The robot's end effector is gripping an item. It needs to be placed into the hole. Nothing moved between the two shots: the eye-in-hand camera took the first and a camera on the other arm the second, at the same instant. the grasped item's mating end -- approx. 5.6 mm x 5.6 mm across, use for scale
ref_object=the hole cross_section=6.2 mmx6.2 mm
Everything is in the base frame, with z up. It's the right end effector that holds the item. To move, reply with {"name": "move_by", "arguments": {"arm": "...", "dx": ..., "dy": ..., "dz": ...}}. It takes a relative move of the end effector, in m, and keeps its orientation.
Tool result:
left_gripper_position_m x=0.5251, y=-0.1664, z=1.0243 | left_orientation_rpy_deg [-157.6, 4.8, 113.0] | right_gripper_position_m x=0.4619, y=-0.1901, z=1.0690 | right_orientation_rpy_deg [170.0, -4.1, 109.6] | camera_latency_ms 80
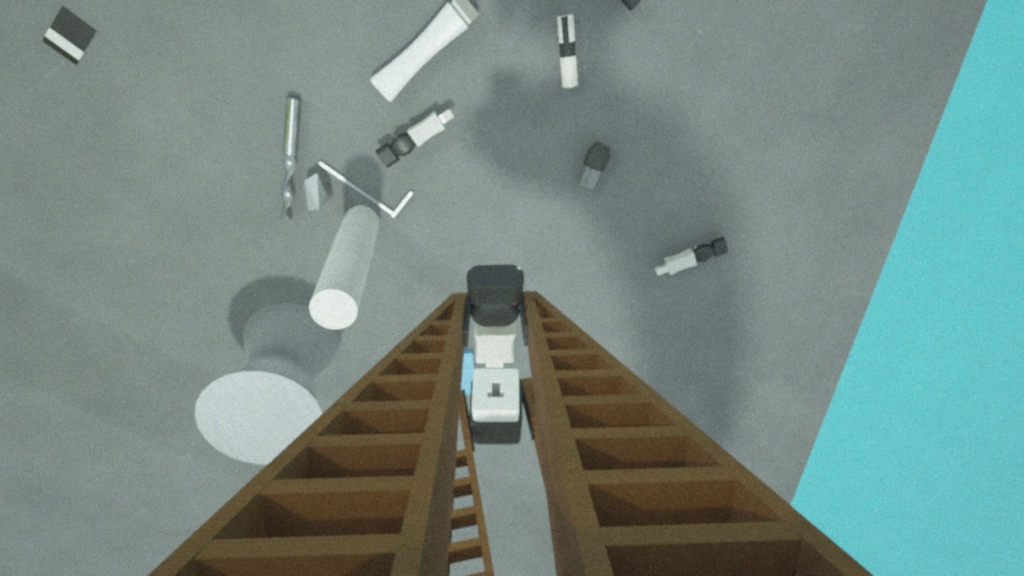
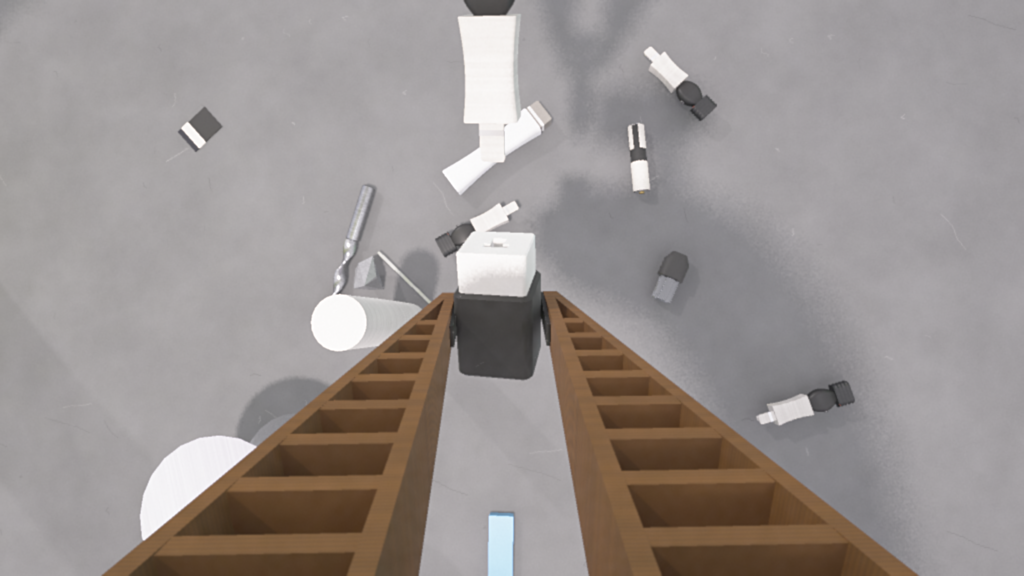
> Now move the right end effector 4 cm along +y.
{"name": "move_by", "arguments": {"arm": "right", "dx": 0.0000, "dy": 0.0400, "dz": 0.0000}}
